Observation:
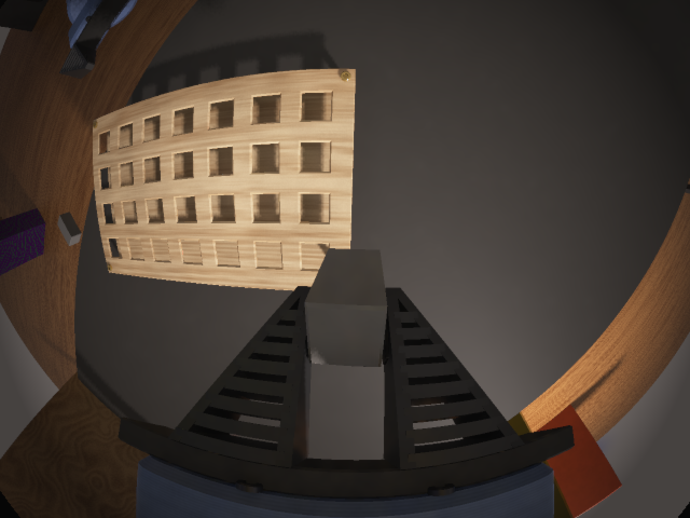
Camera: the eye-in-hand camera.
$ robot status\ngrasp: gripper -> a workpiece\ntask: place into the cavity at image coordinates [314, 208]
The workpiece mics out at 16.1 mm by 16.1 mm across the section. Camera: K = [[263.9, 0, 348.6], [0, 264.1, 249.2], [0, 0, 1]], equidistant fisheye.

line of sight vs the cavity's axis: 12.7°
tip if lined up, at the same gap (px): [279, 247]
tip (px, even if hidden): [353, 272]
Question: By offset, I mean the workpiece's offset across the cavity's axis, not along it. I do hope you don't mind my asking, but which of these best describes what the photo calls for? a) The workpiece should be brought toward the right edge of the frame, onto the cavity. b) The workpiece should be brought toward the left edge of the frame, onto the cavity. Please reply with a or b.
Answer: b
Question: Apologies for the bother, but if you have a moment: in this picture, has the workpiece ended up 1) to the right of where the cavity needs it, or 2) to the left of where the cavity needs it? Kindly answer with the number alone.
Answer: 1
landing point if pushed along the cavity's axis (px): [354, 221]
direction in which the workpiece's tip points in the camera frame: [0.07, -0.31, 0.95]
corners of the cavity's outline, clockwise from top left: [299, 193], [328, 194], [328, 223], [300, 222]
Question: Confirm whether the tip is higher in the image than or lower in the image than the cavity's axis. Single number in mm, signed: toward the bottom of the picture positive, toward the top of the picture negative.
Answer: 8.3
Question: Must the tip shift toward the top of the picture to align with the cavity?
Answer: yes
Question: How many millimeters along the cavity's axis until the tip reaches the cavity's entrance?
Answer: Hard to tell when looking along the axis: about 70 to 87 mm. A side view would settle it.
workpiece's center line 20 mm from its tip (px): [349, 302]
